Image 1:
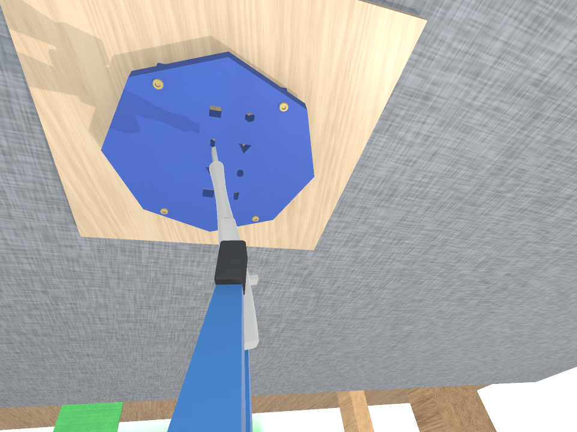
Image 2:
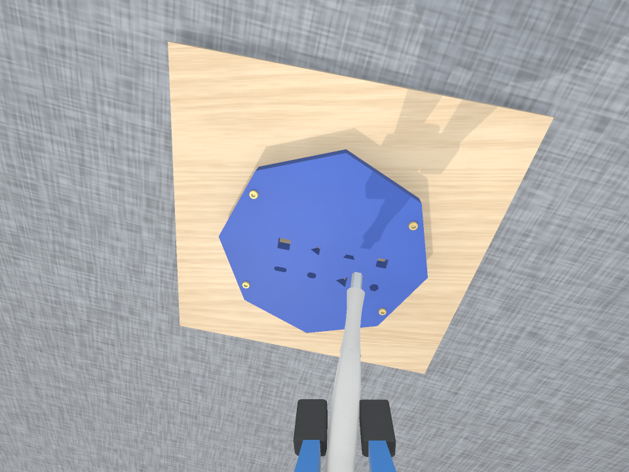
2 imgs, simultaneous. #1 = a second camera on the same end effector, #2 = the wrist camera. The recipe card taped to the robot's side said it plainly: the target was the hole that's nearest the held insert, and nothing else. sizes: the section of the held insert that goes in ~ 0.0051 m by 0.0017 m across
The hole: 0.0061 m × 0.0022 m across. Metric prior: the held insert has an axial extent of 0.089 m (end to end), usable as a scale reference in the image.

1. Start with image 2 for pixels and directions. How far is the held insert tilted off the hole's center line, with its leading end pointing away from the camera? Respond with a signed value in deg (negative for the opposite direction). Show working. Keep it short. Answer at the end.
If it were straight, the held insert would be seen about 35° from end-on
It's seen about 44° from end-on
Its back end leans 44 - 35 = 9° away from the camera, so its leading end points towards the camera
Final answer: -9
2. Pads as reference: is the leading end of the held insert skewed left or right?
Right
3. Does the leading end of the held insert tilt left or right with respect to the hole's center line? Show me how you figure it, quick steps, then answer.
Leading end at (357,273)
50 mm back along its center line: (348,369)
If it were straight, that would be at (360,357)
The difference has a component of 11.6 px left
At about 2.86 px/mm, that's 11.6 / 2.86 = 4.1 mm
Its back end leans asin(4.1 / 50) = 5° that way, so its leading end points right
Final answer: Right
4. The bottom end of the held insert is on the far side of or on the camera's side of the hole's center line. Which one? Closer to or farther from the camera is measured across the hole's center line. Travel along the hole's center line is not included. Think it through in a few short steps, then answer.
Image 2: leading end at (357,273), hole at (349,256)
Image 1: leading end at (213,150), hole at (212,143)
Let g be the gap along the axis, d the offset away from image 2's camera, and s the offset to the right in image 2
s ≈ 4.0 mm
In image 2 it looks 7.8 mm out along the axis: 0.54 g + 0.84 d - 0.02 s = 7.8
In image 1 it looks 3.2 mm out along the axis: 0.55 g - 0.19 d - 0.81 s = 3.2
Solving: g = 12.2 mm, d = 1.5 mm
Final answer: Far side
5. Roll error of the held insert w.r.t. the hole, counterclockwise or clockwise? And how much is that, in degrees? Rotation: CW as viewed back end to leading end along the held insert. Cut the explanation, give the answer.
Counterclockwise, 1 degree
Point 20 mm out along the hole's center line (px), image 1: (210,167)
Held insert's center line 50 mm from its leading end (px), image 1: (228,237)
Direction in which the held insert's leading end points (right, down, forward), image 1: [-0.26, -0.76, 0.60]
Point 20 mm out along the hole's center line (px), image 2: (349,280)
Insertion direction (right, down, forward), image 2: [0.10, -0.48, 0.87]
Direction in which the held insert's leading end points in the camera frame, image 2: [0.17, -0.60, 0.78]
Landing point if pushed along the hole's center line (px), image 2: (357,259)
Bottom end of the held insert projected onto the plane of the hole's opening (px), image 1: (214,135)
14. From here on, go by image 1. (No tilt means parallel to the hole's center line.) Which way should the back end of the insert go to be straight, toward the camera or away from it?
Toward the camera, by 3°.
